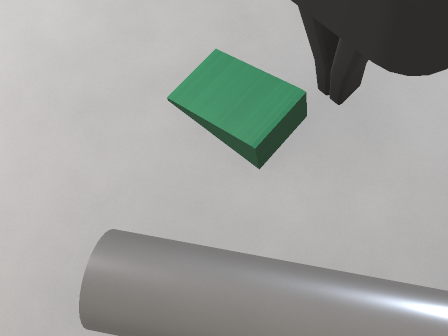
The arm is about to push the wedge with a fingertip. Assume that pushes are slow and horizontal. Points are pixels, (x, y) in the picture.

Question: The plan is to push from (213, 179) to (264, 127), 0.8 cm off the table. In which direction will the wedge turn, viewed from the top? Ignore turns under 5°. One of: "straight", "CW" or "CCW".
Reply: CCW
